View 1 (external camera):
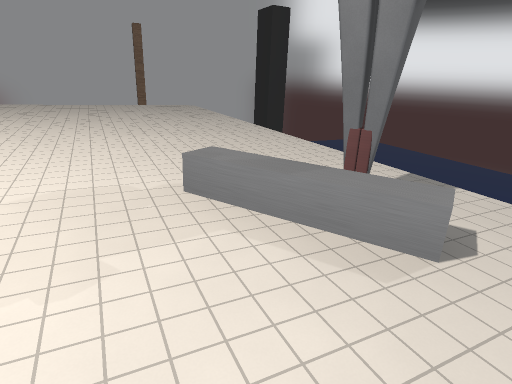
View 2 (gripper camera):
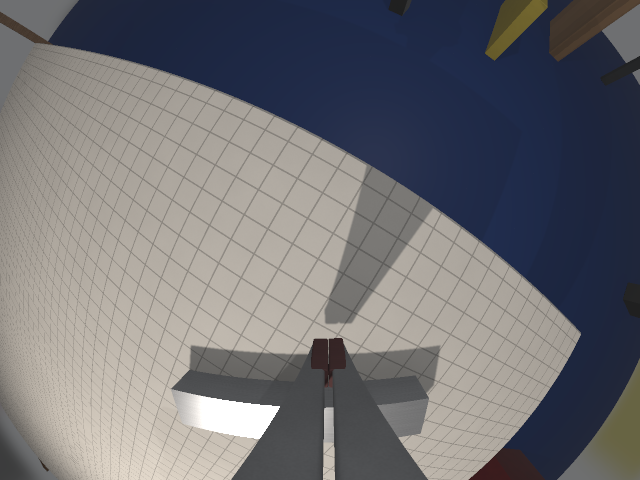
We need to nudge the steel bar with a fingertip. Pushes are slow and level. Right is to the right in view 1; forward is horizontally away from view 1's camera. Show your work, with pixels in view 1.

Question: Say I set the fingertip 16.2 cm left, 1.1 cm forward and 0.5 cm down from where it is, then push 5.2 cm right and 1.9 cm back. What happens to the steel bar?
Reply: Center of mass: [298, 190]
Path: [134, 170] to [200, 180]
Looking along the push, its line passes 0.1 cm left of the center of mass.
That leaves almost no lever to turn it.
Answer: It slides along with almost no turn.
